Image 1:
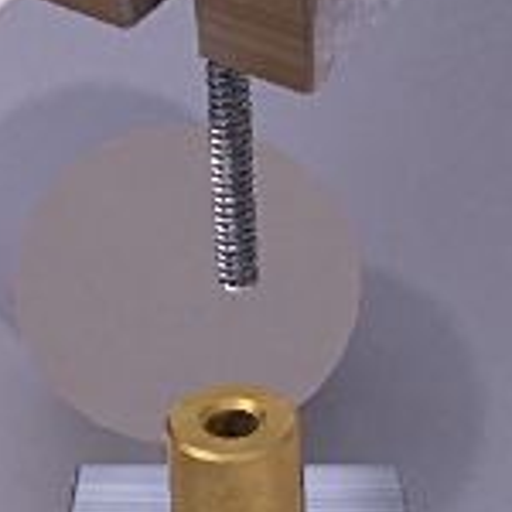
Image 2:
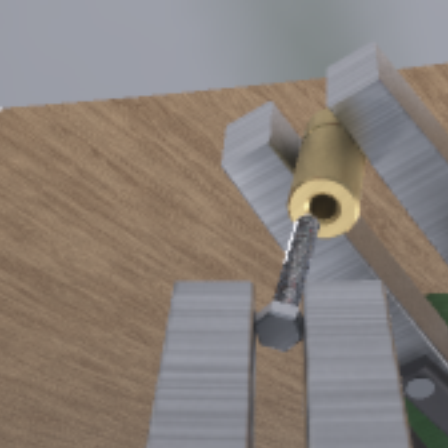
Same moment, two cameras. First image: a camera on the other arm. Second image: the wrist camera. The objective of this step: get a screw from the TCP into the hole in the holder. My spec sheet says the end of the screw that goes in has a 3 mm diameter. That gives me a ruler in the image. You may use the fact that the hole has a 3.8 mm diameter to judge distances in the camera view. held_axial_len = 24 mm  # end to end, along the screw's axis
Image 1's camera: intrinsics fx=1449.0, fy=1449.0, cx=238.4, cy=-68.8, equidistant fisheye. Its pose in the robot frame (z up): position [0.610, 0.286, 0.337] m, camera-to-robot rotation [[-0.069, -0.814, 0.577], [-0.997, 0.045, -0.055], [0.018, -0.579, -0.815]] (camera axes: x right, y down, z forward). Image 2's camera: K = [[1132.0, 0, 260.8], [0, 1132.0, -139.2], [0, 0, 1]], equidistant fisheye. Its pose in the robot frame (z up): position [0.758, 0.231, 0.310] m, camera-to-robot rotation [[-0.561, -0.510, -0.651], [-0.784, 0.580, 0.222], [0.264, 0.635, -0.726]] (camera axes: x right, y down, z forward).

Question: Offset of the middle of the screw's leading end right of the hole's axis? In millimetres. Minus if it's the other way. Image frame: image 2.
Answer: -1

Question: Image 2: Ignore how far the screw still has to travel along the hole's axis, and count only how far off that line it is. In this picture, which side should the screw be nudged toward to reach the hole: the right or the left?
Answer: It should be nudged toward the right.

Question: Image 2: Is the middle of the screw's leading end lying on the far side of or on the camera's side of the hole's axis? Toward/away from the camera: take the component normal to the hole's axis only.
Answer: camera's side

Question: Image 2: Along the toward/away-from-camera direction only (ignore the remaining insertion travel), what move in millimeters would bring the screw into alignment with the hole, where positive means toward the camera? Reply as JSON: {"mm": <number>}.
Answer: {"mm": -3}

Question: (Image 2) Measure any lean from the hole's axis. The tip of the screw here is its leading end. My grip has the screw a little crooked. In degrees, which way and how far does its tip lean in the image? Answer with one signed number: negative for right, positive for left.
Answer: -2°

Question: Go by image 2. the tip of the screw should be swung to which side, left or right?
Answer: left
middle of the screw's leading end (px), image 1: x=238, y=282
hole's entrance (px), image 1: x=231, y=417
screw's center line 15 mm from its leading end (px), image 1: x=228, y=81
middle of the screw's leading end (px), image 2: x=307, y=224
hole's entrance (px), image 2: x=322, y=208
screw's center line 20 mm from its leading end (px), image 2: x=283, y=312
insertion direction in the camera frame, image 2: [0.14, -0.19, 0.97]
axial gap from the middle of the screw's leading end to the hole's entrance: 10 mm
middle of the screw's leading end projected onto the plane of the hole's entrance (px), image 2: x=314, y=189
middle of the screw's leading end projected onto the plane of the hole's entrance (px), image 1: x=241, y=393

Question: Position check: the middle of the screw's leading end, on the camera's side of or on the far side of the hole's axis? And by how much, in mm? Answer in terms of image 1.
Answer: far side, 3 mm

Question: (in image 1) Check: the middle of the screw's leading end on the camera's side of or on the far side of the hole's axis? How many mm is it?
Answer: far side, 3 mm
